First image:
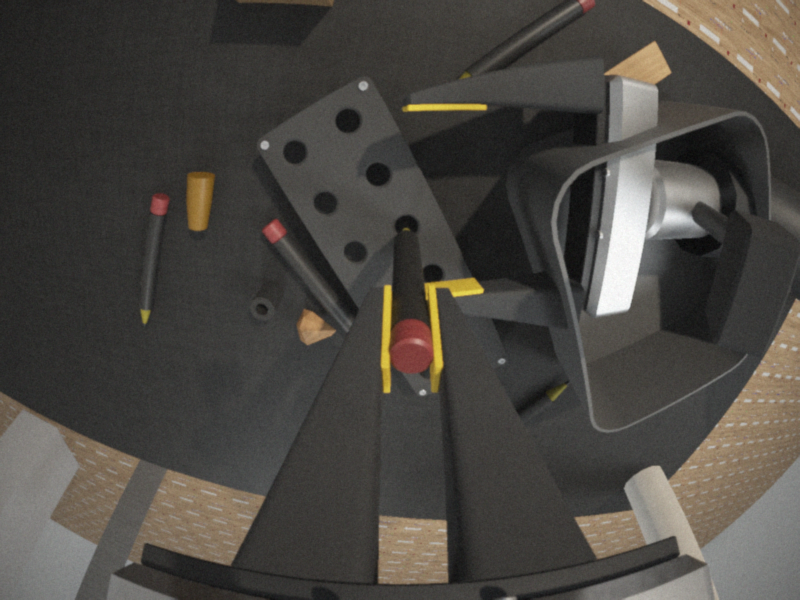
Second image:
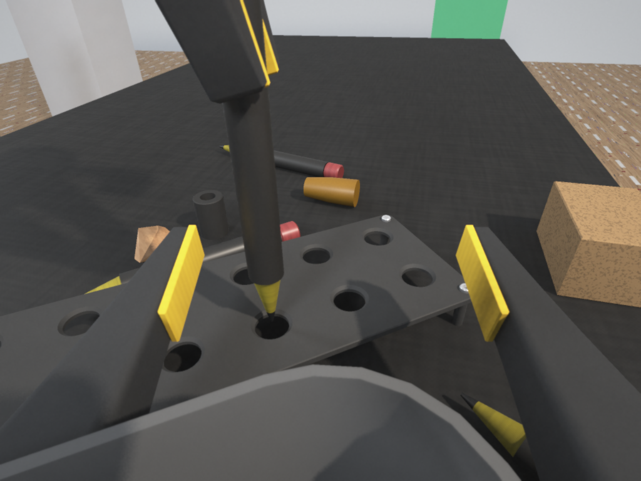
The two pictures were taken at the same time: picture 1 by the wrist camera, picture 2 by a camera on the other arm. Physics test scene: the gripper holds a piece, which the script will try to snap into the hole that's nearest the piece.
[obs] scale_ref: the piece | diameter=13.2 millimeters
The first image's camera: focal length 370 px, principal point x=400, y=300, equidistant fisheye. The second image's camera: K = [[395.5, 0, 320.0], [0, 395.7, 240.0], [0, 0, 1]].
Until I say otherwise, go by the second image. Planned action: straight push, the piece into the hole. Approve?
Yes. It's lined up and straight, so push it straight in.
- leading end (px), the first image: x=405, y=227
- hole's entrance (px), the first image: x=406, y=227
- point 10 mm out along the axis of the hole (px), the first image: x=406, y=232
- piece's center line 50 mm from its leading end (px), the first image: x=407, y=260
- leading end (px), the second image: x=271, y=320
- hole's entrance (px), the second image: x=271, y=323
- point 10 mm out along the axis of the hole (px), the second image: x=269, y=305
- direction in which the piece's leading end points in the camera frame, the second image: [0.01, 0.82, 0.57]
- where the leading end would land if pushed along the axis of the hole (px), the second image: x=272, y=322
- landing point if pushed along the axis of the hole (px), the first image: x=405, y=227
